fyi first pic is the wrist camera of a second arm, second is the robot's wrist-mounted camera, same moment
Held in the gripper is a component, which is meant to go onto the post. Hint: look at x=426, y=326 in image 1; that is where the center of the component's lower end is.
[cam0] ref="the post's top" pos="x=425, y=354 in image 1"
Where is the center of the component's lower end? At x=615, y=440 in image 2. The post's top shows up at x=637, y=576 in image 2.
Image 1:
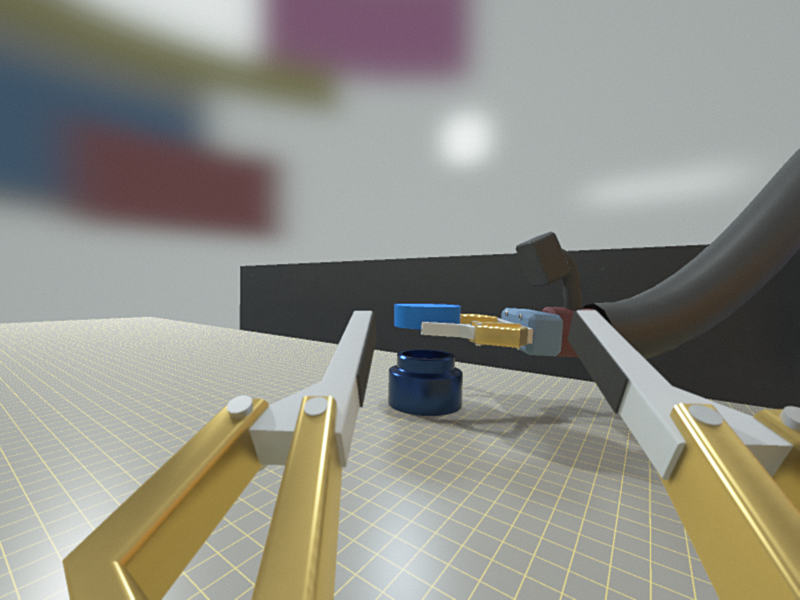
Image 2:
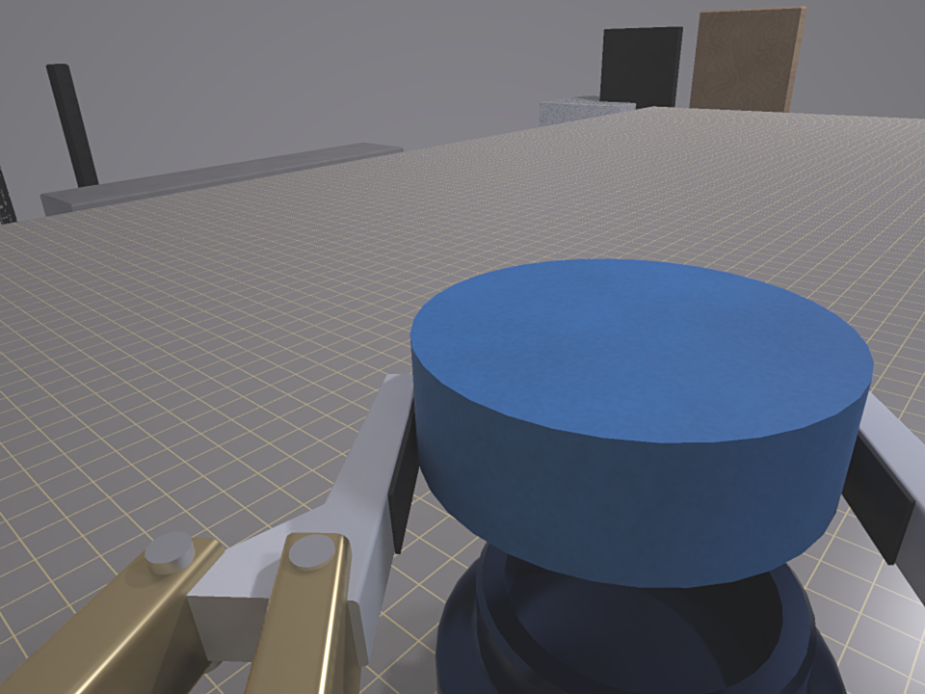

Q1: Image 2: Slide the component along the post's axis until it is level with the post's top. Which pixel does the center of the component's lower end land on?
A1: x=603, y=575

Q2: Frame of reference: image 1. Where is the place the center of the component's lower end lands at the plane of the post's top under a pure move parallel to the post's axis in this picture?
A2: x=426, y=355

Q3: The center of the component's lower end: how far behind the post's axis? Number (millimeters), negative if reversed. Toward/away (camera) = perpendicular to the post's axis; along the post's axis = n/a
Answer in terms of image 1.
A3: -5

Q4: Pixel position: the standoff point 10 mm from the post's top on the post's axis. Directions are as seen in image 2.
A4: x=643, y=528

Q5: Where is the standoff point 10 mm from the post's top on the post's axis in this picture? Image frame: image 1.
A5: x=425, y=343

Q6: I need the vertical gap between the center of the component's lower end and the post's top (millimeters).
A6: 26 mm

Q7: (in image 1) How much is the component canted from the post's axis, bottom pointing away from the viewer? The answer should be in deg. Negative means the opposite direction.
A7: 0
